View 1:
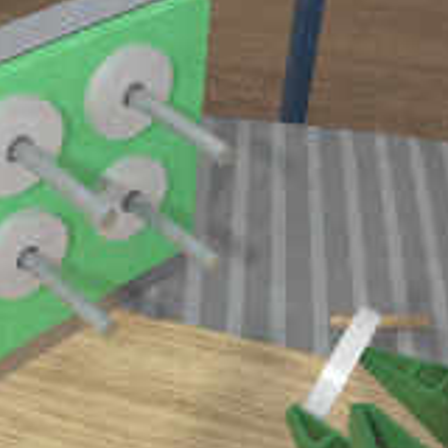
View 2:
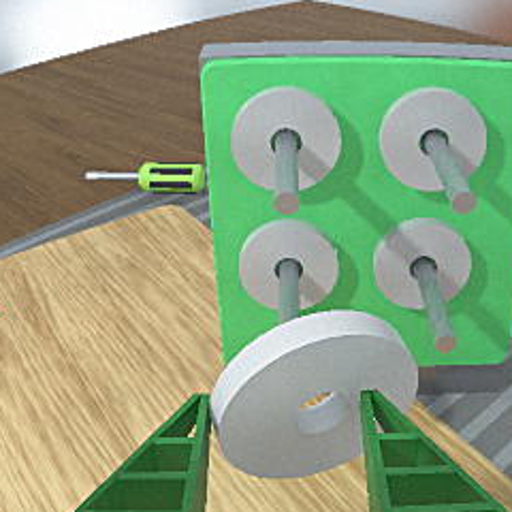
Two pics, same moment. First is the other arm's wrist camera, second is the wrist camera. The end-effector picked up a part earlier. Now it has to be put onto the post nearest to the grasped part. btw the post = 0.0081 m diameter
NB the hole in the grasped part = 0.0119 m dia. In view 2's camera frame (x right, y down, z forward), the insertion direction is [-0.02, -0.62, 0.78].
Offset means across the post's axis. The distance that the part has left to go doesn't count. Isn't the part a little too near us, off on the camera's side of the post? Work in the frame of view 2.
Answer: Yes
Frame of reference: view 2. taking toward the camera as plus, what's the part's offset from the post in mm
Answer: +6 mm
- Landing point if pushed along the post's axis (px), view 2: [299, 185]
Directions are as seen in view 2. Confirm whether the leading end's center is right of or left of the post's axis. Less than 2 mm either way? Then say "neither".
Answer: Right
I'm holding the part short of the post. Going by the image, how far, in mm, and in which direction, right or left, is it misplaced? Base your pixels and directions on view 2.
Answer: 4 mm, right
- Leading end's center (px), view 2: [309, 388]
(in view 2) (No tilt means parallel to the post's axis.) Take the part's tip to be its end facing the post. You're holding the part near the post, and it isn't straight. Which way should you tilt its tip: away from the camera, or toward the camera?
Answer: away
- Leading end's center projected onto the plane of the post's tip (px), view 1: [118, 201]
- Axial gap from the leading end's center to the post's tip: 96 mm
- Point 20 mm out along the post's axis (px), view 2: [287, 234]
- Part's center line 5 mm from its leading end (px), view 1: [342, 374]
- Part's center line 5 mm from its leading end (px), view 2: [318, 406]
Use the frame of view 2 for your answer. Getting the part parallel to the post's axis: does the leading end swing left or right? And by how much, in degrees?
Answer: Right, 18°
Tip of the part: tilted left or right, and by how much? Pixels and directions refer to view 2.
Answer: Left by 18°
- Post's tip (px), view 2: [286, 203]
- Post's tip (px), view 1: [109, 219]
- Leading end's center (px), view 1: [328, 366]
